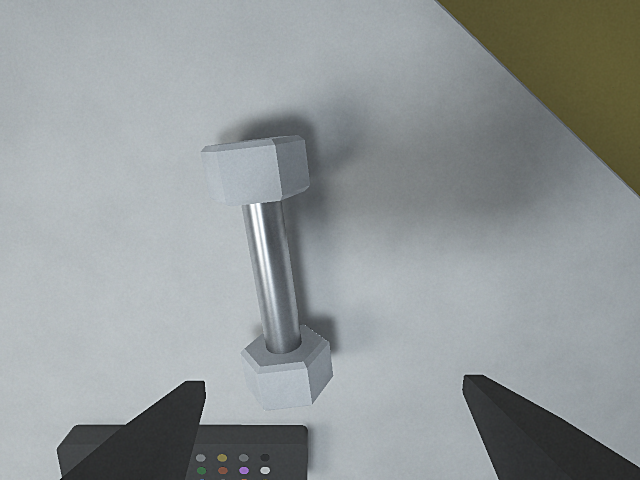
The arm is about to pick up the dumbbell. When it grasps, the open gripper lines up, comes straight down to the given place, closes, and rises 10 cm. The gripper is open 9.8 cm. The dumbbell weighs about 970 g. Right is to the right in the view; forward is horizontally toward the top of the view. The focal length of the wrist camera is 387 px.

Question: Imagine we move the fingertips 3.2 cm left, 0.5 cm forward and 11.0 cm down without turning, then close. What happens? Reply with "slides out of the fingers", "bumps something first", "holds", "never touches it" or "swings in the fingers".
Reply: holds
